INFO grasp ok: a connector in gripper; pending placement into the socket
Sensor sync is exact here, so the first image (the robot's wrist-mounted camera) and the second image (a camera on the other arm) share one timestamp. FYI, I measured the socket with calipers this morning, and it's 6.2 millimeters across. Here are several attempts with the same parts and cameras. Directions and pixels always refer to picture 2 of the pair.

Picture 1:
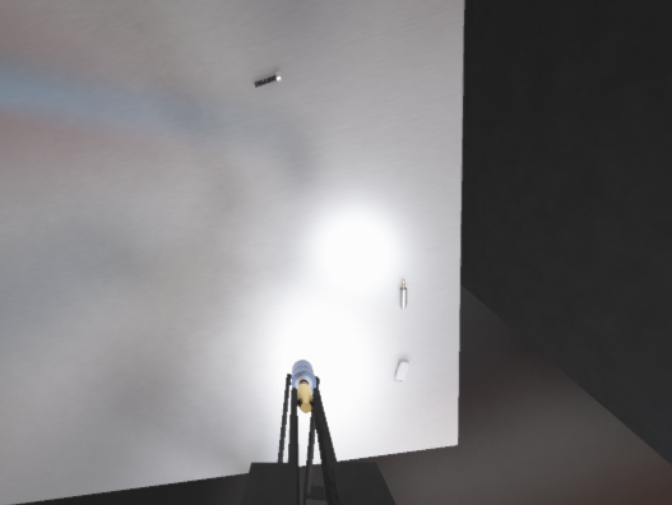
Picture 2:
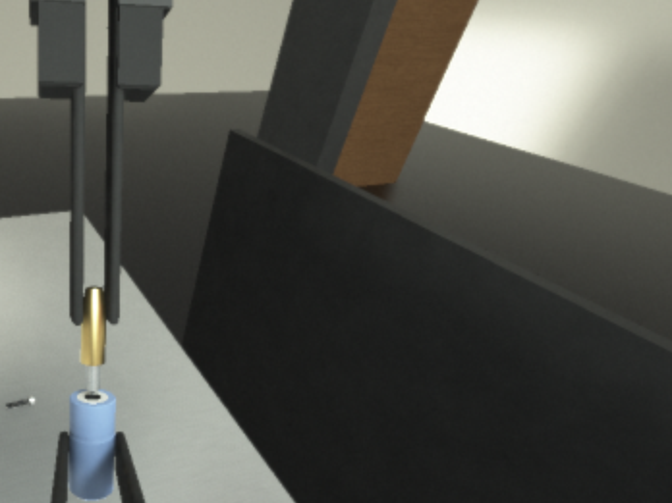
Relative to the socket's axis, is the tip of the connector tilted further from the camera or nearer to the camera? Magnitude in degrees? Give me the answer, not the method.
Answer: 0 deg

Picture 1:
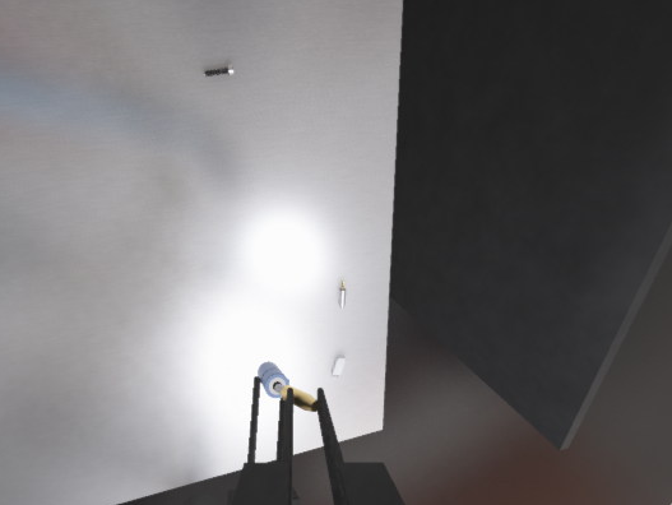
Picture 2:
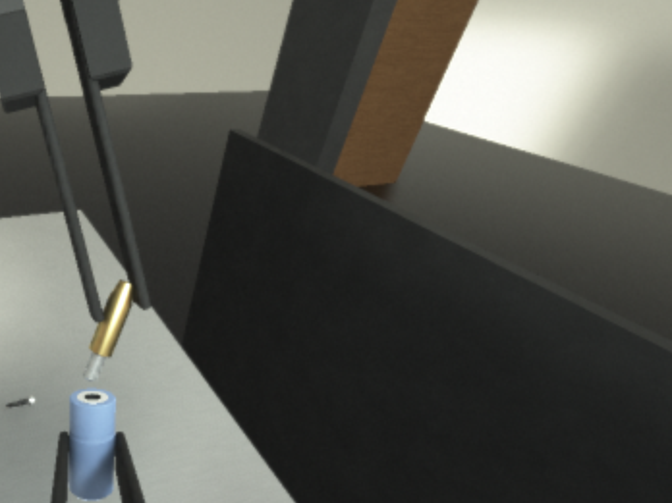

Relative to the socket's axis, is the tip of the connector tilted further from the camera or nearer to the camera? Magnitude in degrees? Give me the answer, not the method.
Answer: 3 deg nearer

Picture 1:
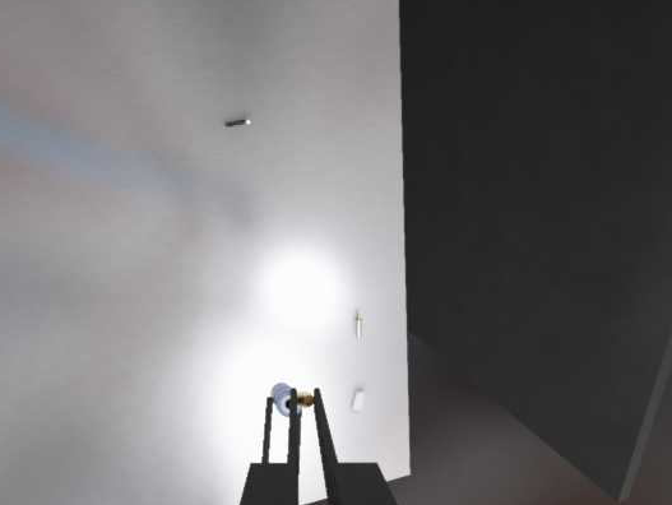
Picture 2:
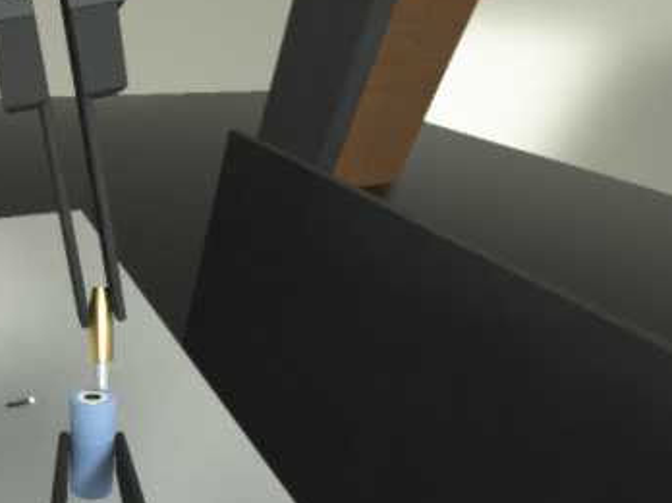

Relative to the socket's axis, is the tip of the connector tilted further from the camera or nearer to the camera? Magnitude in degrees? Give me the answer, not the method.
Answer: 10 deg nearer
